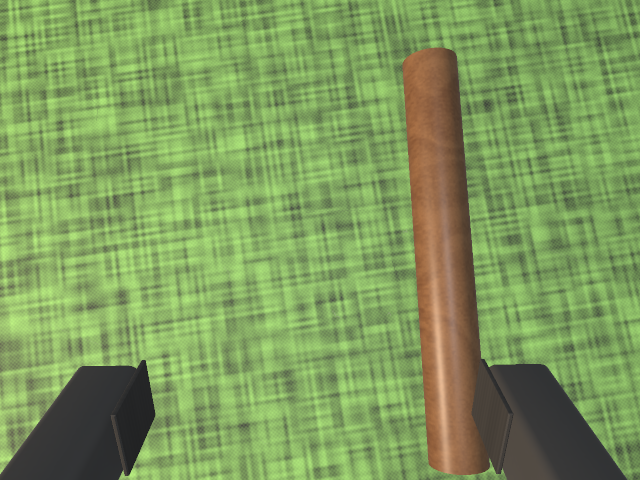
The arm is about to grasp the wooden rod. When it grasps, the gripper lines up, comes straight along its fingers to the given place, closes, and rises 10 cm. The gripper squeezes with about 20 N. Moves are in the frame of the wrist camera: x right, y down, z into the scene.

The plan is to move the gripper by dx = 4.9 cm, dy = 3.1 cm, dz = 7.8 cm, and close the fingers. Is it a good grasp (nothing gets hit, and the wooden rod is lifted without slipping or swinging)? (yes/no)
yes

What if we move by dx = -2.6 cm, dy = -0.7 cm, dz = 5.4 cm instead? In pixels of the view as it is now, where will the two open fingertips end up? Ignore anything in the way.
(134, 316) and (345, 315)

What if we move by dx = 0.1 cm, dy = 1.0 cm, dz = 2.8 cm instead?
(191, 391) and (445, 390)
